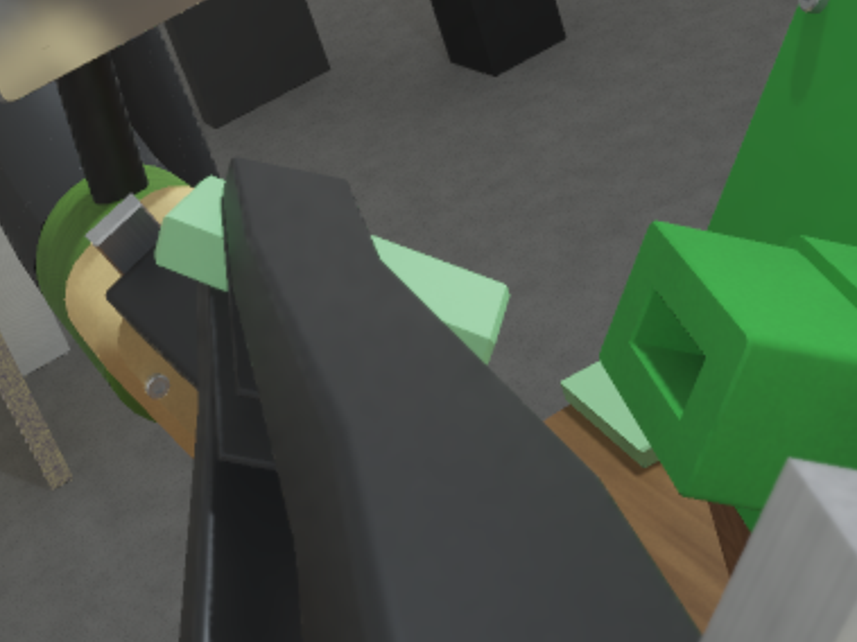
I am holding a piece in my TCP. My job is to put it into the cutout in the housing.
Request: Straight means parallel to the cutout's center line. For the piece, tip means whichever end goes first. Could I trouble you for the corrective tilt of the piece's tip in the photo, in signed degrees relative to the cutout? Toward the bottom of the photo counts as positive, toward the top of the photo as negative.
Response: -10°
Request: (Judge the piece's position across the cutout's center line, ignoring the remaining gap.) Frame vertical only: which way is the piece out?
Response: Toward the bottom
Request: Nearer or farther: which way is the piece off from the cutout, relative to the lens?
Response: Nearer
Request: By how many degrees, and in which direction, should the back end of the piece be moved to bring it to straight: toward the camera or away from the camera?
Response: 20°, toward the camera
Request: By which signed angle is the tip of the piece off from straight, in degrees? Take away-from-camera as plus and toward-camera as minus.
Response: -20°
